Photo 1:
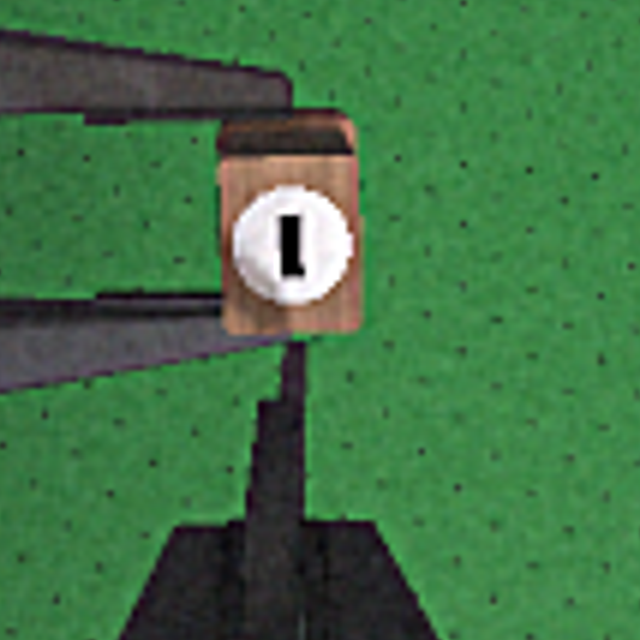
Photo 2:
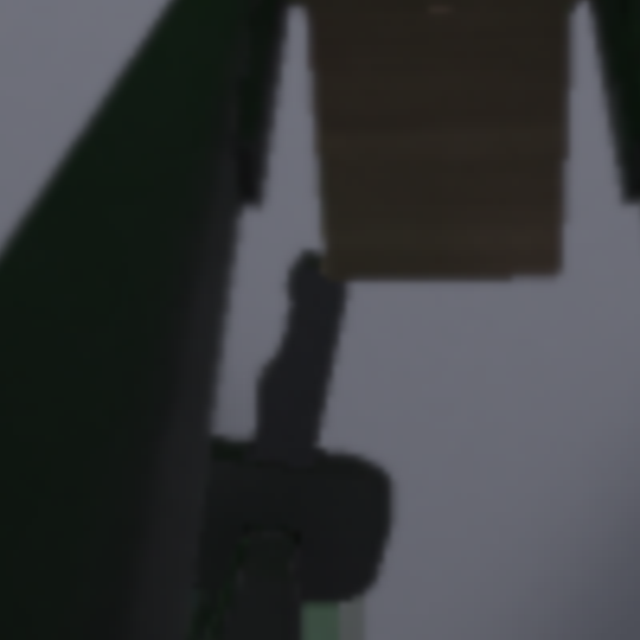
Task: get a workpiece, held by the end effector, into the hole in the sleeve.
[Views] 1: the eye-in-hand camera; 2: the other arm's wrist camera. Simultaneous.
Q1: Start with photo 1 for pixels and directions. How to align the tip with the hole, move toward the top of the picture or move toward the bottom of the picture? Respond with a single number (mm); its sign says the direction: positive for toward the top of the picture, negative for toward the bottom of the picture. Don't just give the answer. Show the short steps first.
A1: Tip at (297, 358), hole at (291, 245)
Gap along the axis ≈ 5.5 mm
Pushed straight in, it lands at (296, 346)
Its miss has a component of 100.3 px toward the bottom of the picture
Scale that way ≈ 8.82 px/mm
Offset = 100.3 / 8.82 = 11.4 mm
Answer: +11.4
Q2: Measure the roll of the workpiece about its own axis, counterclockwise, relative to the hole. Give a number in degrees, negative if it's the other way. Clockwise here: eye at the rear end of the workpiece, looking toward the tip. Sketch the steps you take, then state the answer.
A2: Across its tip, its midline runs from (286, 358) to (308, 358)
Matched to the hole, that would run from (286, 358) to (308, 358)
So it's rolled about 0°
Answer: 0
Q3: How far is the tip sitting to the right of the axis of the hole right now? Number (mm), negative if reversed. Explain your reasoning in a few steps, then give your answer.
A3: Tip at (297, 358), hole at (291, 245)
Gap along the axis ≈ 5.5 mm
Pushed straight in, it lands at (296, 346)
Its miss has a component of 5.5 px right
Scale that way ≈ 9.09 px/mm
Offset = 5.5 / 9.09 = 0.6 mm
Answer: +0.6
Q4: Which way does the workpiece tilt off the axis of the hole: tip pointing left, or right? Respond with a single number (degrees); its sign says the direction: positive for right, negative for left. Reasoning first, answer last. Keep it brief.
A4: Tip at (297, 358)
30 mm back along its center line: (284, 500)
If it were straight, that would be at (303, 446)
The difference has a component of 17.9 px left
At about 11.5 px/mm, that's 17.9 / 11.5 = 1.6 mm
Its rear end leans asin(1.6 / 30) = 3° that way, so its tip points right
Answer: +3
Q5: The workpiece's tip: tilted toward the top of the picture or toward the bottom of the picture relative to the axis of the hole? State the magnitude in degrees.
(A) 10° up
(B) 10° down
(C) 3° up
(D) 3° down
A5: A
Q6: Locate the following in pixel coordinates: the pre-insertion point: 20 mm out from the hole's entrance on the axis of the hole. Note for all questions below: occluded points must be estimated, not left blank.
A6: (293, 283)
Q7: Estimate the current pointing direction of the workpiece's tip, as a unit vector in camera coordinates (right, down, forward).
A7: [0.06, -0.18, 0.98]
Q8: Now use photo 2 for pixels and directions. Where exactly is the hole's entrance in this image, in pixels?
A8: (442, 219)
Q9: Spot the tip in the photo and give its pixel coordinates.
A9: (314, 259)
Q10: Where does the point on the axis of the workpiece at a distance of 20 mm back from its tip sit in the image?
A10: (289, 400)
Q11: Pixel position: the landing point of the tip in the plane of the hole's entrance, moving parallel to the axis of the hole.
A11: (310, 217)
